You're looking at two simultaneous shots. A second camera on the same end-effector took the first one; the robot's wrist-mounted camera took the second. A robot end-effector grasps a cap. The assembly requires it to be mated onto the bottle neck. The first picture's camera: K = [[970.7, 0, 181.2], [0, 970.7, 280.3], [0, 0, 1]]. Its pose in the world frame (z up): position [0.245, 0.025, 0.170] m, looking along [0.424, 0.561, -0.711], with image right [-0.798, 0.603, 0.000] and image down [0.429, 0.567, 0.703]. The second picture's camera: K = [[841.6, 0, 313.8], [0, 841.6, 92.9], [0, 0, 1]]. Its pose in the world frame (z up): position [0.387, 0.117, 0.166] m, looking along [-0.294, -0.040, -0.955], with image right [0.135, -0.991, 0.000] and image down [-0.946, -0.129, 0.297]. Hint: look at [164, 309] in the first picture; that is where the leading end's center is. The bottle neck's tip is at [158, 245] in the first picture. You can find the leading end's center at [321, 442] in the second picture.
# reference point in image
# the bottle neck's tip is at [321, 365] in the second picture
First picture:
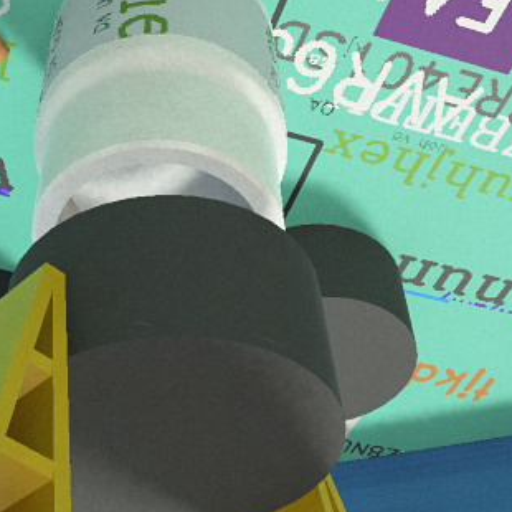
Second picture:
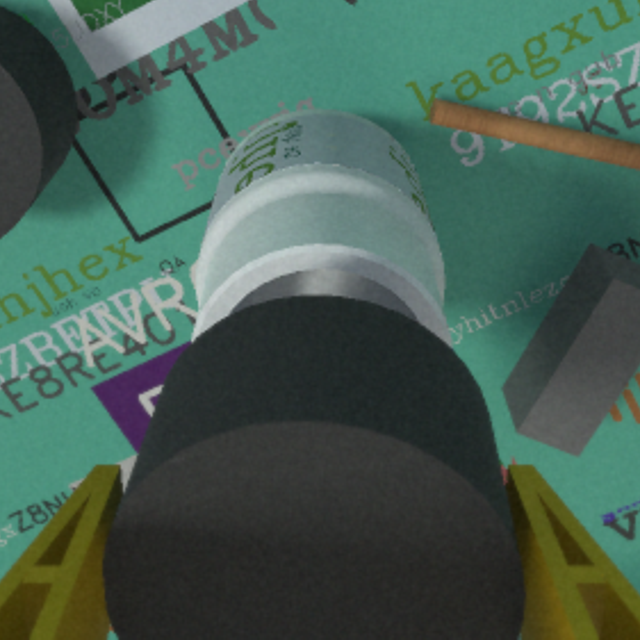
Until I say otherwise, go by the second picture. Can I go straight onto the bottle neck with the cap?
No. Tilt the cap's tail end 3.3° to the right, pivoting on its leading end. Shift the cap 1.5 mm nearer to the camera. Then slide it straight on.
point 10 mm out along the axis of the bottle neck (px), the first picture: [157, 290]
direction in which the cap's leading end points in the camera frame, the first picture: [-0.04, -0.73, 0.68]
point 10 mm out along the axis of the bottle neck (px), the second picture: [322, 409]
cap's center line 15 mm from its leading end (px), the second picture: [315, 531]
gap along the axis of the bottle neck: 14.9 mm
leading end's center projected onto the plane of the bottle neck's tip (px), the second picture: [320, 374]
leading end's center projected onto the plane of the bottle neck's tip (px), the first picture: [165, 241]
